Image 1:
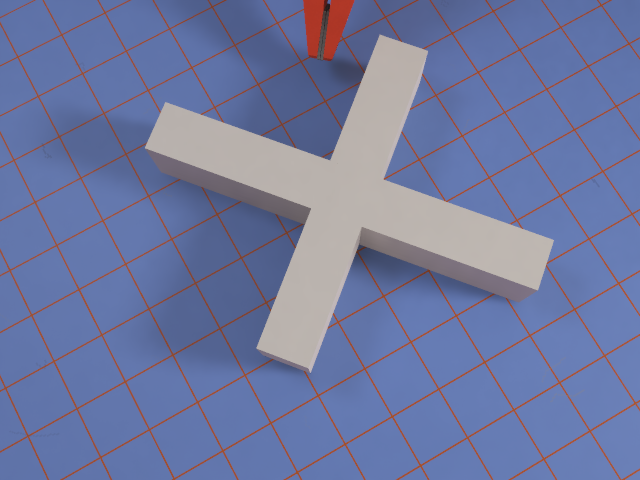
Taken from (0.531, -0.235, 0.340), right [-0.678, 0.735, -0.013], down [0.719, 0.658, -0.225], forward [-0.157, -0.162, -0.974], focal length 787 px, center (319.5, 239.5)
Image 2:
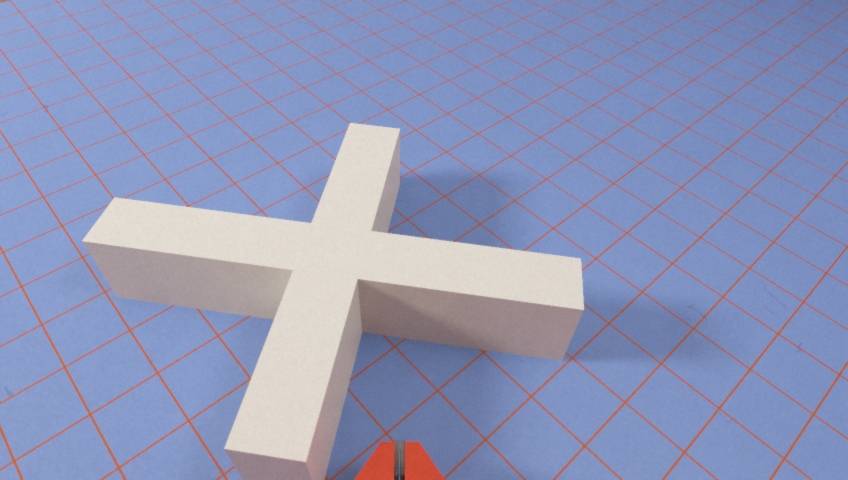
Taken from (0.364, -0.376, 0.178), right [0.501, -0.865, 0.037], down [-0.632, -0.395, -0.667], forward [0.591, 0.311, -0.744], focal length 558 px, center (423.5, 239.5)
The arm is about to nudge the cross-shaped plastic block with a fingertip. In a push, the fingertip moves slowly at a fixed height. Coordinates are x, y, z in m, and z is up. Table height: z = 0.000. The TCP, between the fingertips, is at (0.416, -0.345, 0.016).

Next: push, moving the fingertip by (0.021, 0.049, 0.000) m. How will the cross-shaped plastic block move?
It slides, and turns clockwise by about 15° (seen from above).

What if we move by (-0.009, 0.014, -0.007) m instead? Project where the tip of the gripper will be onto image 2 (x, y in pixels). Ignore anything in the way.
(344, 469)
